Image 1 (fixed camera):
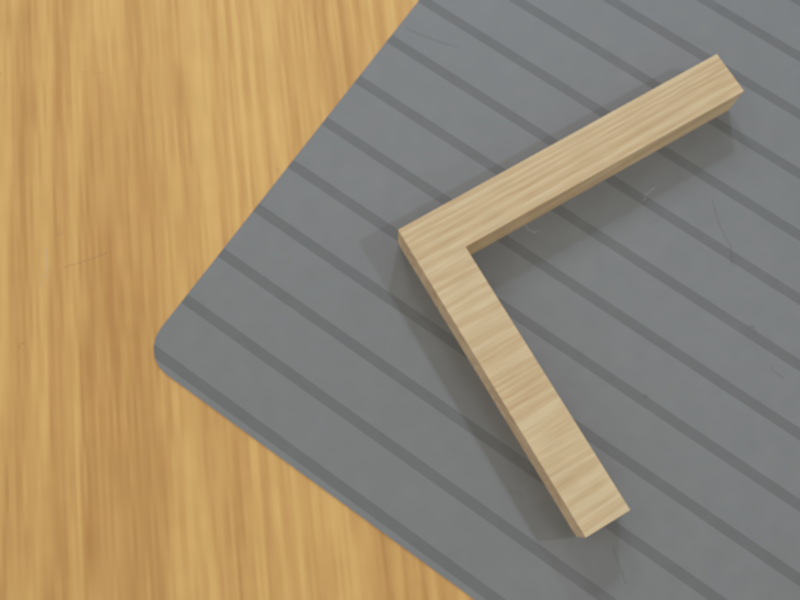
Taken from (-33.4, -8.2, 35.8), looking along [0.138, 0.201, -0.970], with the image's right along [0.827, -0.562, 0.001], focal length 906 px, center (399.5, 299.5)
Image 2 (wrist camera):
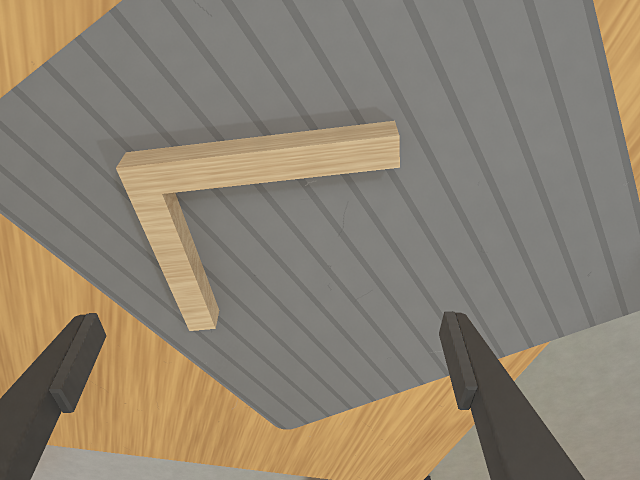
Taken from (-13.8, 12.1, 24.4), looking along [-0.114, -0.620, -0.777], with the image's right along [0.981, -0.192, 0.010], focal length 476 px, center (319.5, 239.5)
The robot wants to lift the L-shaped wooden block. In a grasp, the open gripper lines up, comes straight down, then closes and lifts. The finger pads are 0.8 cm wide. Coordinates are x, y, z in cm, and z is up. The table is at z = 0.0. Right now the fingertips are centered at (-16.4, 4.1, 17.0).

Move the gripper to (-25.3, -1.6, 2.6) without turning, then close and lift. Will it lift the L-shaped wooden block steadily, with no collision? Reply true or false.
false

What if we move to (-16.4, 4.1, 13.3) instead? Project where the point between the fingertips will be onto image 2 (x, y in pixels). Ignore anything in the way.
(281, 224)

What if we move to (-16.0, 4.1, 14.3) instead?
(293, 244)

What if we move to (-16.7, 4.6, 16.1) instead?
(255, 280)

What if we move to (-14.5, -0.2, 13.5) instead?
(366, 318)

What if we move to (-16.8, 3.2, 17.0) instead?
(267, 348)

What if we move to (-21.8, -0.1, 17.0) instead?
(133, 438)

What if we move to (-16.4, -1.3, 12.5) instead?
(317, 324)

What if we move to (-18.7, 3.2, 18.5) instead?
(177, 412)
